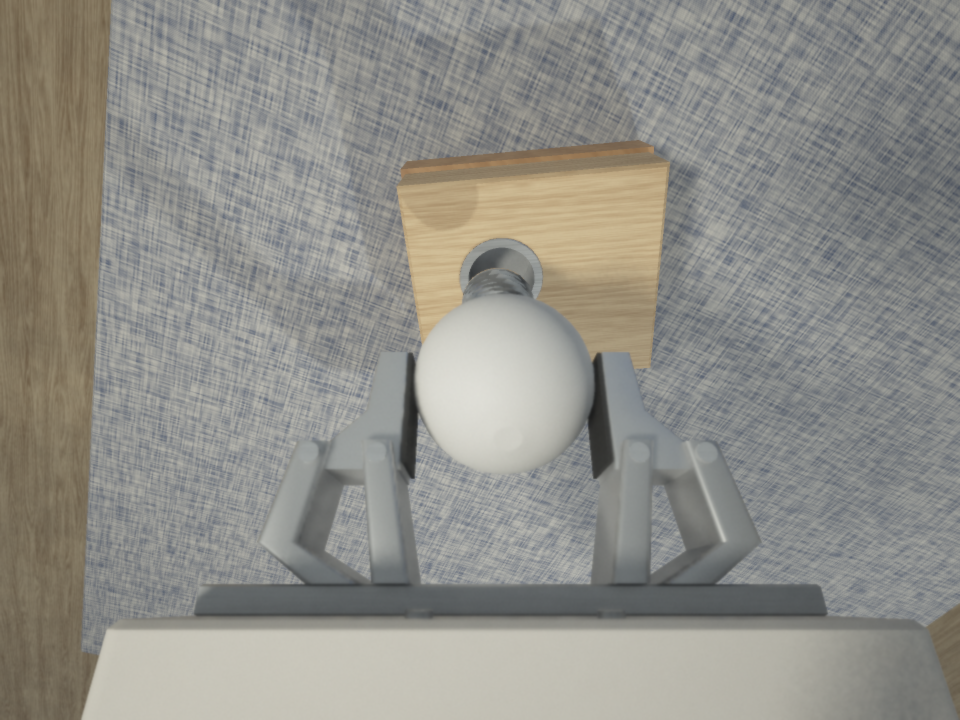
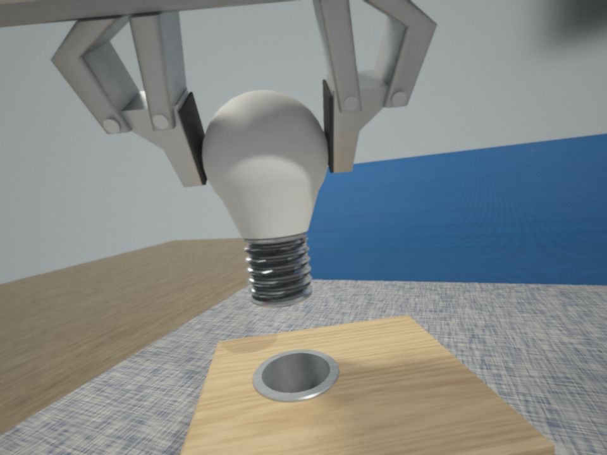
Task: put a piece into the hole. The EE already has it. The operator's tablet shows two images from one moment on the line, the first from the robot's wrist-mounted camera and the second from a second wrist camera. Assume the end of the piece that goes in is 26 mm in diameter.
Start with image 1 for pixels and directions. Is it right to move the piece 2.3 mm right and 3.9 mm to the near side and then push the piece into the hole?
No. That move goes the wrong way. Move the piece 2.3 mm right and 3.9 mm to the far side. Then slide it straight in.
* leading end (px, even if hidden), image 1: [497, 300]
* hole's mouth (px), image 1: [501, 280]
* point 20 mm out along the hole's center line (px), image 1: [503, 298]
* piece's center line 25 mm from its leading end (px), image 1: [499, 331]
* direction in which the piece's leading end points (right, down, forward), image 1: [0.00, -0.50, 0.87]
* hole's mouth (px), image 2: [295, 370]
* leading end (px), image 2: [281, 296]
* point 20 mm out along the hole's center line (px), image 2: [290, 323]
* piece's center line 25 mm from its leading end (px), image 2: [275, 235]
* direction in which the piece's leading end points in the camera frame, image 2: [0.10, 0.99, 0.12]
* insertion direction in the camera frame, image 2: [0.10, 0.99, 0.12]
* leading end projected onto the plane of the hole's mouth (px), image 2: [289, 366]
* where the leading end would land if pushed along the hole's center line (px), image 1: [495, 271]
